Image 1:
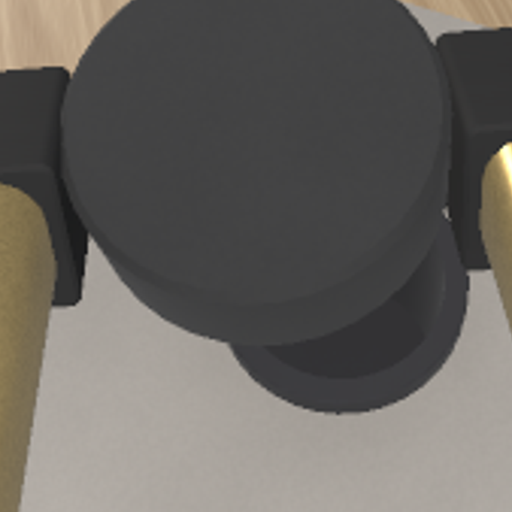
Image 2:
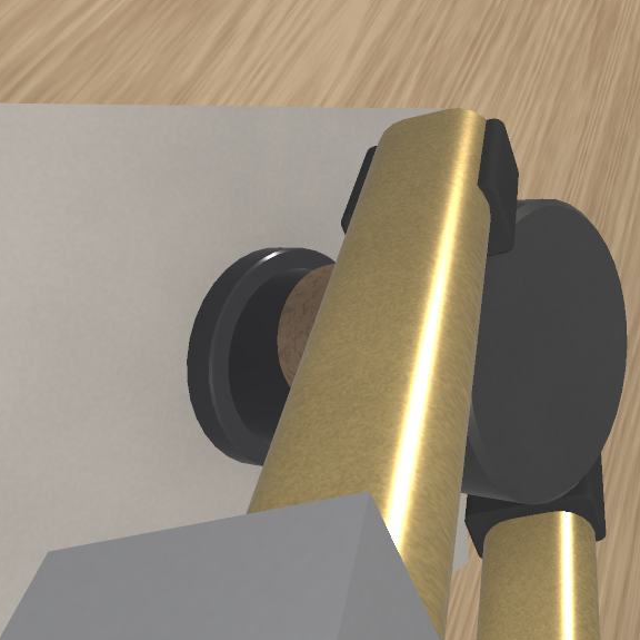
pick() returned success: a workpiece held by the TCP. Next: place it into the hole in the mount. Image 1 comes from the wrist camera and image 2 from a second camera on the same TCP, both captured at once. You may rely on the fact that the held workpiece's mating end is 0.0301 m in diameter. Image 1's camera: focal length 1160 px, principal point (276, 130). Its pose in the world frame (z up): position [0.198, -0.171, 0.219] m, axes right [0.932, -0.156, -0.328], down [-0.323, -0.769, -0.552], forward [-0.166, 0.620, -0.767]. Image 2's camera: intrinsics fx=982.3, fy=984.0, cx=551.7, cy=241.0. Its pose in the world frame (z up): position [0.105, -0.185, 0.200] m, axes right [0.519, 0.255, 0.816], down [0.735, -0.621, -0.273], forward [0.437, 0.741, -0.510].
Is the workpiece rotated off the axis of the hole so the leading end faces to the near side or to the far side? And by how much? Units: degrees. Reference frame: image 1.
Far side, 2°

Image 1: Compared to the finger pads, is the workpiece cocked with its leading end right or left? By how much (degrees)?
Right, 4°

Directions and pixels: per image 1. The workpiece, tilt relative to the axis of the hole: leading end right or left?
Right

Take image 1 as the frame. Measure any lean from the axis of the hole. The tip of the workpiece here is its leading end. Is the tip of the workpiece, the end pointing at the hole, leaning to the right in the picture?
Yes

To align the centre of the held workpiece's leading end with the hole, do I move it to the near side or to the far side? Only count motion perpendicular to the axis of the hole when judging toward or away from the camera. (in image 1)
Far side
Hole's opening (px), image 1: (340, 277)
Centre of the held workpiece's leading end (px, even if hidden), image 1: (291, 257)
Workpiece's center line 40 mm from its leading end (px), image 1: (255, 126)
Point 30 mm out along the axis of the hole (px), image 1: (335, 188)
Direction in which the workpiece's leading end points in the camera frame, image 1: [0.11, 0.45, 0.89]
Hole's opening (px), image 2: (298, 357)
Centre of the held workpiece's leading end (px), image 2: (332, 336)
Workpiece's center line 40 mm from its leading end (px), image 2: (536, 348)
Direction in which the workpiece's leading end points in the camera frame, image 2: [-0.84, 0.01, 0.54]
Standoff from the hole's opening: 12.4 mm
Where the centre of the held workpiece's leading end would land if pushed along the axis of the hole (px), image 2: (277, 331)
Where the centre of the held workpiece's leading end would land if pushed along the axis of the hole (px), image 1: (296, 290)

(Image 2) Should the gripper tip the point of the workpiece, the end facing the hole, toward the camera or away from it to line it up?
Toward the camera

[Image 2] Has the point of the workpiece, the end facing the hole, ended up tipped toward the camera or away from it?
Away from it
